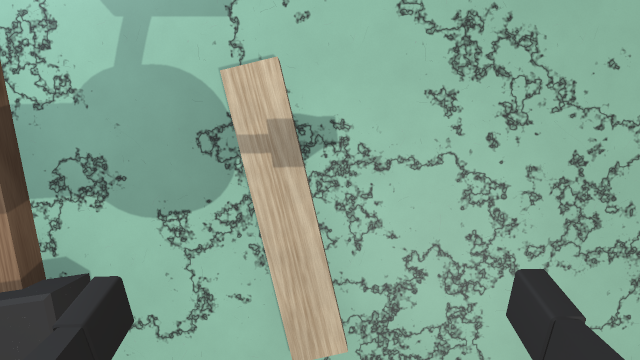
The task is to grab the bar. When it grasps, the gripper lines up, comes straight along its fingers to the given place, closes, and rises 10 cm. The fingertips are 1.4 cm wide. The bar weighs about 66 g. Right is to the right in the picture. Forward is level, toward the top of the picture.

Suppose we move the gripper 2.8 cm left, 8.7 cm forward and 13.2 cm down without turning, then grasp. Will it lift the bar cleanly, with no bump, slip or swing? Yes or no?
No
